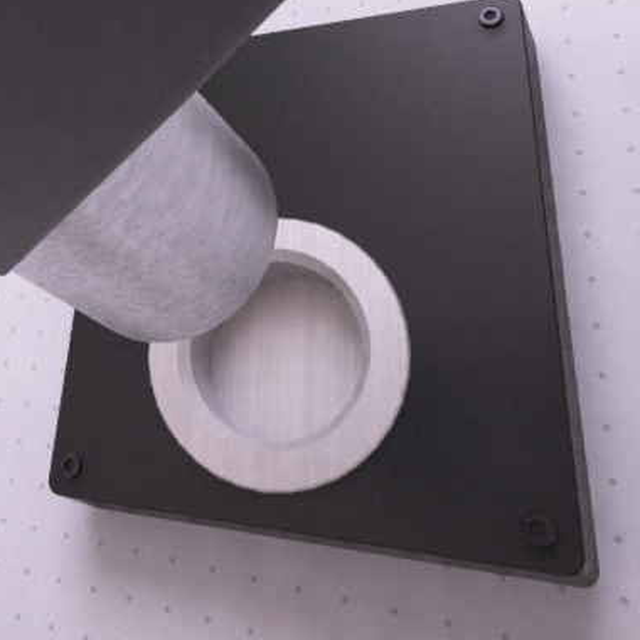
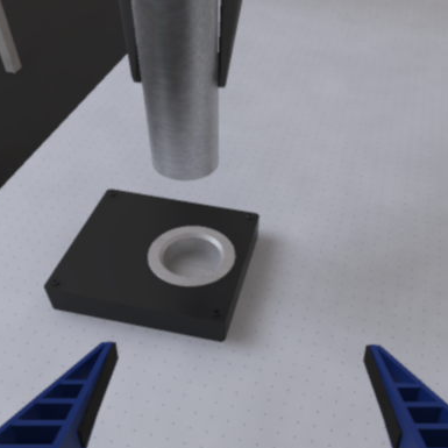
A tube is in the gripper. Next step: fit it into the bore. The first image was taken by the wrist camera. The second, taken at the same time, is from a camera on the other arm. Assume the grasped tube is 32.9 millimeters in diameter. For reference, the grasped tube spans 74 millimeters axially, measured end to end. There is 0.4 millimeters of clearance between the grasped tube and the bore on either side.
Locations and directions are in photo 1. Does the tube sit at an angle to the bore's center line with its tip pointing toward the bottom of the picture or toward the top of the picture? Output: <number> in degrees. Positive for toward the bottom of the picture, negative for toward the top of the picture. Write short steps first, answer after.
Tip at (167, 227)
10 mm back along its center line: (134, 201)
If it were straight, that would be at (134, 200)
The difference has a component of 0.5 px toward the bottom of the picture
At about 6.61 px/mm, that's 0.5 / 6.61 = 0.1 mm
Its tail end leans asin(0.1 / 10) = 1° that way, so its tip points toward the top of the picture
Answer: -1
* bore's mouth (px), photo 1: (267, 344)
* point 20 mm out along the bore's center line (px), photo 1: (225, 311)
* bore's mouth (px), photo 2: (191, 254)
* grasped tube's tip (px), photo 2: (185, 160)
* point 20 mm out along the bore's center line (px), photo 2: (189, 226)
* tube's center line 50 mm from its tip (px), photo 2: (178, 50)
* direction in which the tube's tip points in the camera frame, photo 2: [-0.04, 0.60, 0.80]
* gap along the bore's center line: 55.3 mm
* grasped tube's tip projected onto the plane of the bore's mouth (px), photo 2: (192, 246)
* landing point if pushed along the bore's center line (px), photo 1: (299, 336)
